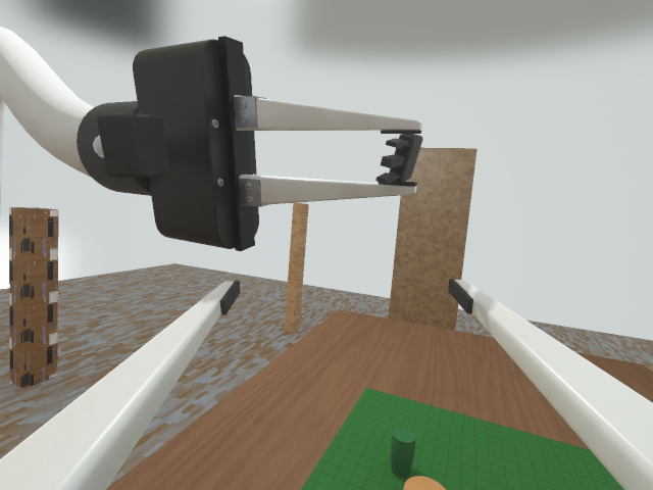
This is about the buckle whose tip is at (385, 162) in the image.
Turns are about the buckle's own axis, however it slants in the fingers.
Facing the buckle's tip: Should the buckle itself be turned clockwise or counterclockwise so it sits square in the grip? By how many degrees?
counterclockwise, 13°
